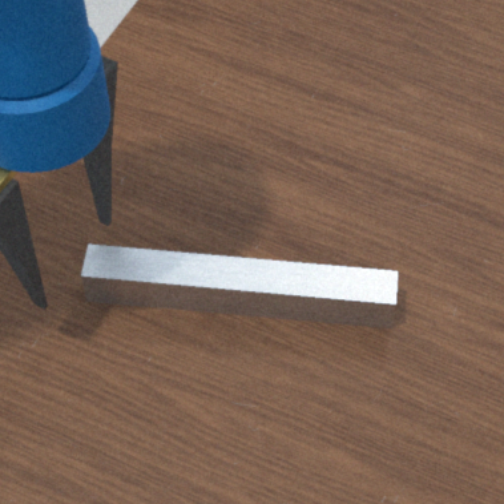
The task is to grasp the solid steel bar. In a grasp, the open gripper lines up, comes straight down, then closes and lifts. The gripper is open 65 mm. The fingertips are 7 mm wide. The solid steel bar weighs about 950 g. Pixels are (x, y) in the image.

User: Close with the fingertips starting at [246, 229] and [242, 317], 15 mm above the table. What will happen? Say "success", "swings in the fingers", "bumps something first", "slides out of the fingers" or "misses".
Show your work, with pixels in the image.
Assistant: Way in: clear.
The fingers overlap it by 13 mm from their tips.
Width at the pads: 23 mm
Once gripped, the pads press on it head-on.
Weight: about 950 g
Center of mass: [240, 286], 2 mm horizontally from the middle of where it's gripped
The pads can hold that.
Answer: success
